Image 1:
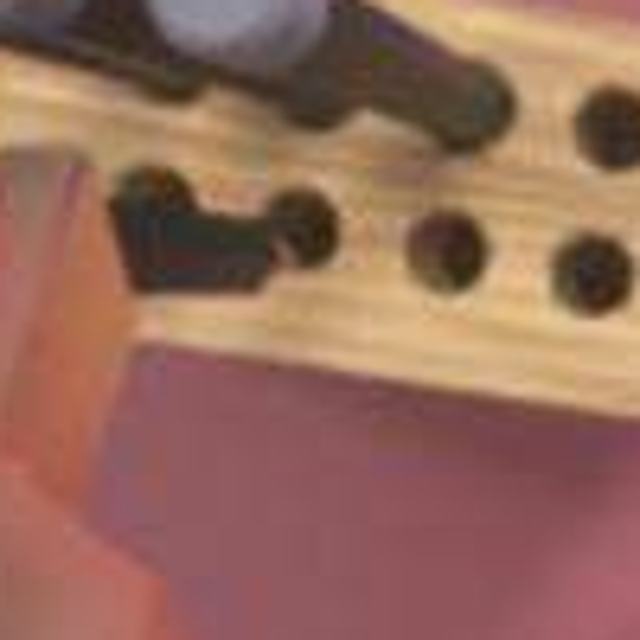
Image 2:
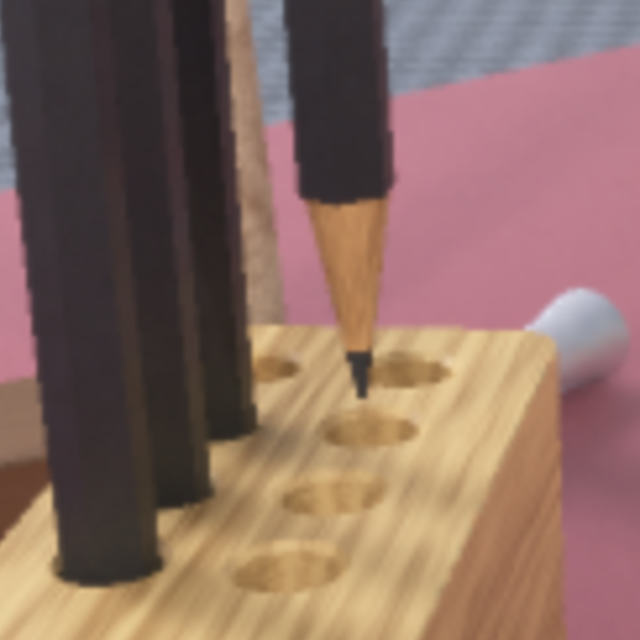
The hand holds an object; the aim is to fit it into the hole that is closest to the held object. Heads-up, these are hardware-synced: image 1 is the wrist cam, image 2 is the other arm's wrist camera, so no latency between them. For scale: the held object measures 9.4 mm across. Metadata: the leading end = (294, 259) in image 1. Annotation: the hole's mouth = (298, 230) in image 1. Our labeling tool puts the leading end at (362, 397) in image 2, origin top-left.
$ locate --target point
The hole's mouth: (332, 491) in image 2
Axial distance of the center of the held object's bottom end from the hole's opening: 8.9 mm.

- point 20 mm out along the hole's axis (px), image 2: (318, 294)
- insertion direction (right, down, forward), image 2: [0.02, 0.84, 0.53]

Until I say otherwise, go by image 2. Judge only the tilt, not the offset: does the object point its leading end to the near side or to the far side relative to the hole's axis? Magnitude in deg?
1 degree to the far side
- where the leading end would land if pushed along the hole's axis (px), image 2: (368, 483)
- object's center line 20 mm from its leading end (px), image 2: (347, 197)
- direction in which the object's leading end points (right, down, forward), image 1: [0.02, -0.01, 1.00]
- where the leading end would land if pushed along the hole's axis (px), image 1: (314, 259)
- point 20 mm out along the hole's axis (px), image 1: (250, 226)
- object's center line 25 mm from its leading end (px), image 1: (224, 254)
